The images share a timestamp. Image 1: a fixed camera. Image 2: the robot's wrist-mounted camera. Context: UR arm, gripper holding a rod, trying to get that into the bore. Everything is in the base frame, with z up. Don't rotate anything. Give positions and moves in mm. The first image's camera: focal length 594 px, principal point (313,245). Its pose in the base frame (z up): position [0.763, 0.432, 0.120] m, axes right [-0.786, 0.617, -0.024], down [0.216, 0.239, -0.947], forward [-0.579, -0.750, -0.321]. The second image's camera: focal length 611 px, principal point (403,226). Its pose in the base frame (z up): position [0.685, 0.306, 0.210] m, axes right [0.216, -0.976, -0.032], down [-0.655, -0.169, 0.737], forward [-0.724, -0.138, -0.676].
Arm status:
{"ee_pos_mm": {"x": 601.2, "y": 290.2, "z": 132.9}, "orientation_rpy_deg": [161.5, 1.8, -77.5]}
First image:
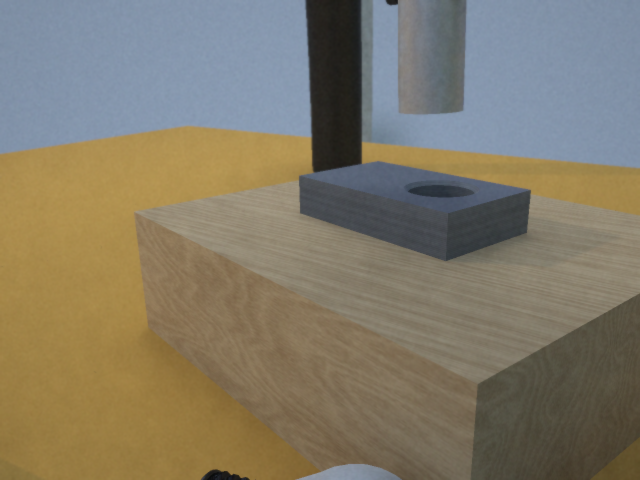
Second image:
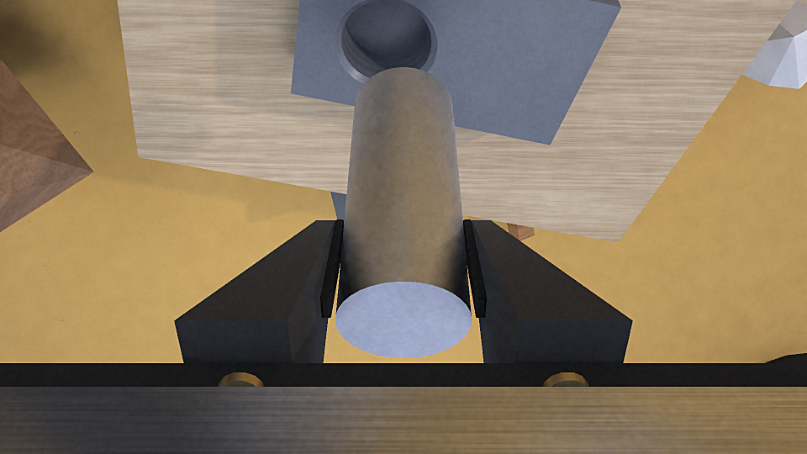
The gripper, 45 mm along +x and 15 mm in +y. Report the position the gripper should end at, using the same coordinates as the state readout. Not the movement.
{"x": 646.2, "y": 305.2, "z": 132.9}
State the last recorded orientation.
[161.5, 1.8, -77.5]
